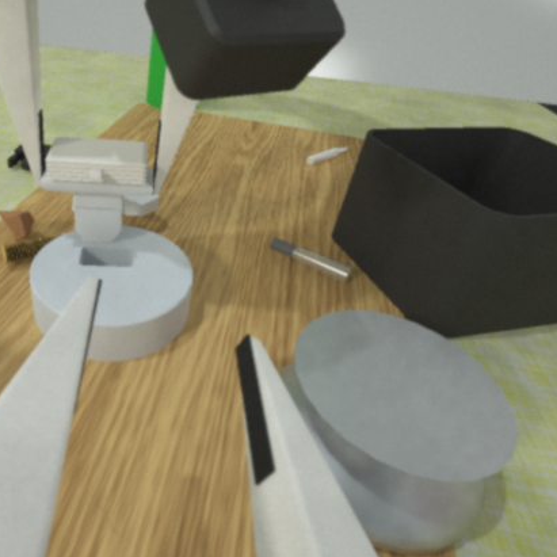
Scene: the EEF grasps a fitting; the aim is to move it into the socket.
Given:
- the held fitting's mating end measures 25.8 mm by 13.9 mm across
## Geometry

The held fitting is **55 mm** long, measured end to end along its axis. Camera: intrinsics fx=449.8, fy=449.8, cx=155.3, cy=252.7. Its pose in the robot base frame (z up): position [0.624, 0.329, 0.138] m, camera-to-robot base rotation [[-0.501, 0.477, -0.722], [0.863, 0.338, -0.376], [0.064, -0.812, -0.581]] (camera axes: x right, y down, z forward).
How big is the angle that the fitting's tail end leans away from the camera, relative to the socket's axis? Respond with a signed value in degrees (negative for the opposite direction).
0
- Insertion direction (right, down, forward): [-0.06, 0.81, 0.58]
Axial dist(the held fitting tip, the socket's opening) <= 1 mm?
Yes
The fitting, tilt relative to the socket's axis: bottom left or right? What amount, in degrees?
0°
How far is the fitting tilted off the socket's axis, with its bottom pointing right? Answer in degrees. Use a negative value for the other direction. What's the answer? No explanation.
0
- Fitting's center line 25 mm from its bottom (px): x=99, y=199
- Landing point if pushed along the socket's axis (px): x=99, y=238
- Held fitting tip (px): x=99, y=237
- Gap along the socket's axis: 0.5 mm
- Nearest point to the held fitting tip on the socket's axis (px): x=106, y=255
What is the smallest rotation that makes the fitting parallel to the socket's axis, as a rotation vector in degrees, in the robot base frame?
[0, 0, 0]
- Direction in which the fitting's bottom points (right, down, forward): [-0.07, 0.81, 0.58]
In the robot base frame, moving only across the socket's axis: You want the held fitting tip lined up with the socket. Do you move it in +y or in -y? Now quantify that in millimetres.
14.2 mm +y
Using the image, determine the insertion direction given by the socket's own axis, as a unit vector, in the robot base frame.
[0.00, 0.00, -1.00]
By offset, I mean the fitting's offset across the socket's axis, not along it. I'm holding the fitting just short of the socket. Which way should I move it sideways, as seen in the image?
Right.
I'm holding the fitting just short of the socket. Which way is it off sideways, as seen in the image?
Left.
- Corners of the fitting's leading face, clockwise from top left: x=85, y=232, x=113, y=233, x=112, y=242, x=84, y=241
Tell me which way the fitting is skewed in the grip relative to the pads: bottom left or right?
Right
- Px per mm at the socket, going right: 1.8
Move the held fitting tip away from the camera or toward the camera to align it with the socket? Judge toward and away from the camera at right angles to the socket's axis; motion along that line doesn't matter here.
Toward
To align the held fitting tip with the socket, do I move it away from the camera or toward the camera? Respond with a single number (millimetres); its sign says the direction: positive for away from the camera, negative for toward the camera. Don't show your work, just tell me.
-18.4
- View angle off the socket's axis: 54°
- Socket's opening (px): x=106, y=256
